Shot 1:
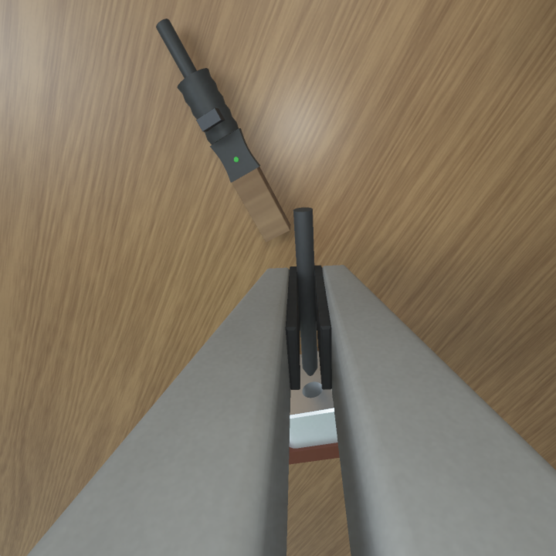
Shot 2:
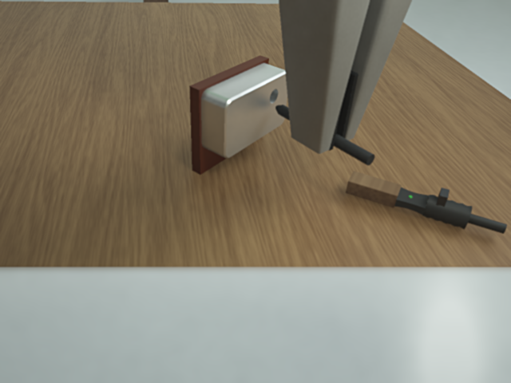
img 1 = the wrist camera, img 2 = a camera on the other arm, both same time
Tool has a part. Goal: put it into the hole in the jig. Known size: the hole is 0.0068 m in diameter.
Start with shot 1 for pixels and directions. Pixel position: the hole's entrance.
[312, 389]
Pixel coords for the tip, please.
[310, 373]
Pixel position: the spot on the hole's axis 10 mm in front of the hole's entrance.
[304, 365]
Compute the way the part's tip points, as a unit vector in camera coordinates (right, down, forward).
[0.08, 0.90, 0.42]
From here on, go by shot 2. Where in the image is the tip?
[276, 107]
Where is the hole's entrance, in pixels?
[273, 96]
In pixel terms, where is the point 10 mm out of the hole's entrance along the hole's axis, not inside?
[291, 102]
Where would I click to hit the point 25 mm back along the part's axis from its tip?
[315, 129]
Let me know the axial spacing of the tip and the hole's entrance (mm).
2 mm
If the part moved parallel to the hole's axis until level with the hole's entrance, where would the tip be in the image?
[273, 105]
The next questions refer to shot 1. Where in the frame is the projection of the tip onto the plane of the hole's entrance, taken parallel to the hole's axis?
[311, 378]
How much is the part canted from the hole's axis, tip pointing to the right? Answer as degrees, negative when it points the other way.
-12
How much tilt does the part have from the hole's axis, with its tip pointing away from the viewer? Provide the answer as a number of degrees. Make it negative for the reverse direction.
2
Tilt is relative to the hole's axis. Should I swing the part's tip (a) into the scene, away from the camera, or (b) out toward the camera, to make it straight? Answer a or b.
b
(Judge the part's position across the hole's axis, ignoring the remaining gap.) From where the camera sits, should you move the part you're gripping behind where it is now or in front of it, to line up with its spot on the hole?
In front
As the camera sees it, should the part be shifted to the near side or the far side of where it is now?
the near side
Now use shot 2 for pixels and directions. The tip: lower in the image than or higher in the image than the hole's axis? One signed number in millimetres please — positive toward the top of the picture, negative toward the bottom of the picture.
-4
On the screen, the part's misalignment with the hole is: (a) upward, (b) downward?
(b) downward
